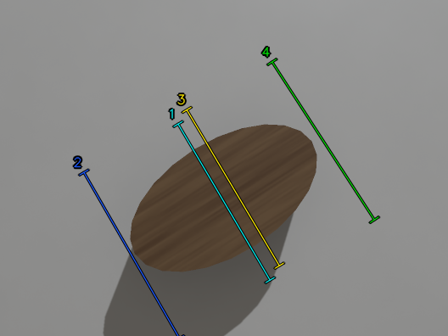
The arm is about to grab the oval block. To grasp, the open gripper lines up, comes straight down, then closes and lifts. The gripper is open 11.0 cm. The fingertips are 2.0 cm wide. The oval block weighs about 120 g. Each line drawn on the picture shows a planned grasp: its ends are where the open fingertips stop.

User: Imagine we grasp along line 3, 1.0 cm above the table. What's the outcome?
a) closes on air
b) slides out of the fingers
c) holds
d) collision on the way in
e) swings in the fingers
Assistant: c
